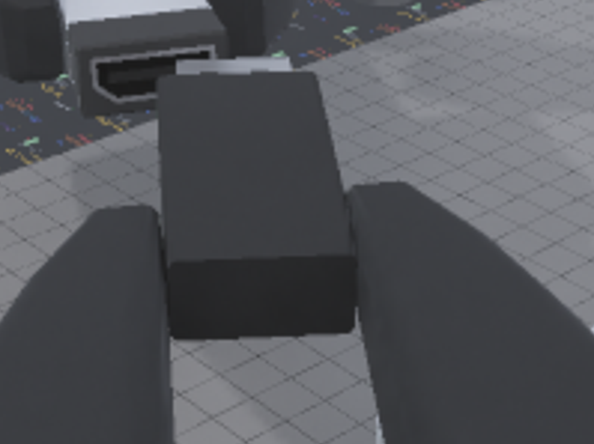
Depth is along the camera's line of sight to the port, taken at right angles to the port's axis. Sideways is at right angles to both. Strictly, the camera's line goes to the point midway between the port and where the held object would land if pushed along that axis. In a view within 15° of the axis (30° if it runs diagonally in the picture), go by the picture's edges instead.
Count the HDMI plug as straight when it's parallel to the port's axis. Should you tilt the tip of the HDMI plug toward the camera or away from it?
away
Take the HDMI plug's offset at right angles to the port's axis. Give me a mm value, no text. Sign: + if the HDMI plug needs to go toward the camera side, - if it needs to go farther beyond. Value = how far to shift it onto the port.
4.4
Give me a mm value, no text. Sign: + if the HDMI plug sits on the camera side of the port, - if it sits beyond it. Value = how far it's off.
-4.4
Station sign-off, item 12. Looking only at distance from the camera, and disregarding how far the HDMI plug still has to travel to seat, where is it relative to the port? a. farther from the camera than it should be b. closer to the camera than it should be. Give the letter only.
a
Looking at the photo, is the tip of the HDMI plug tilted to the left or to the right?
To the right.
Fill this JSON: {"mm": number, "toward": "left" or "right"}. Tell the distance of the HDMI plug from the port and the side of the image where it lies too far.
{"mm": 8.5, "toward": "right"}
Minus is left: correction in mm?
-8.5 mm
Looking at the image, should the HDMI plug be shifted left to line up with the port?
Yes
